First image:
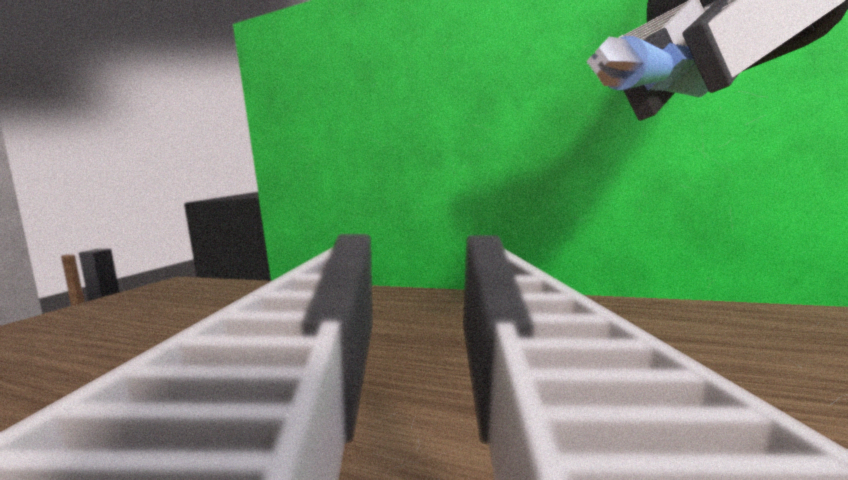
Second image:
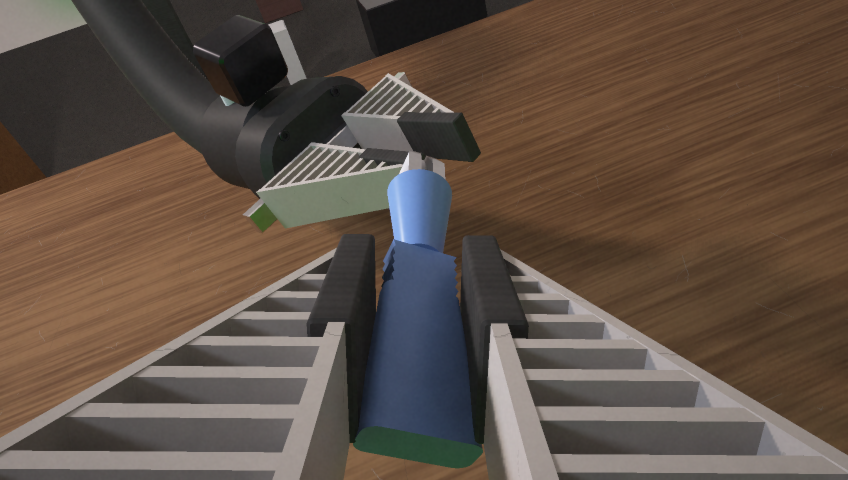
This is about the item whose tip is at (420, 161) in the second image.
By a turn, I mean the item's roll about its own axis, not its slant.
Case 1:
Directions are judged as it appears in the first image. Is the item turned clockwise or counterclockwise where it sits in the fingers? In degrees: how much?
21 deg counterclockwise

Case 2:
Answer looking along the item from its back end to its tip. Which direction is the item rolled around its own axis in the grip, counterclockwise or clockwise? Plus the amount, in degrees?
21 deg clockwise
